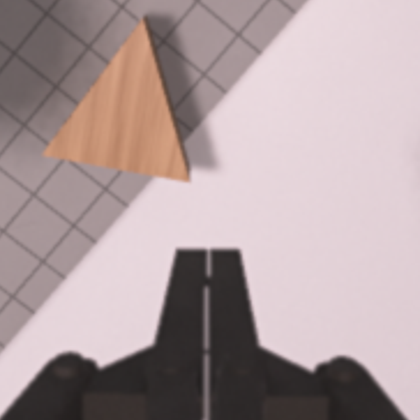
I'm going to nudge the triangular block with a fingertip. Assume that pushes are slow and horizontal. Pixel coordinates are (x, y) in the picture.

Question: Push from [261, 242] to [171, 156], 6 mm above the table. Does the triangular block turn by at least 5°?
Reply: No
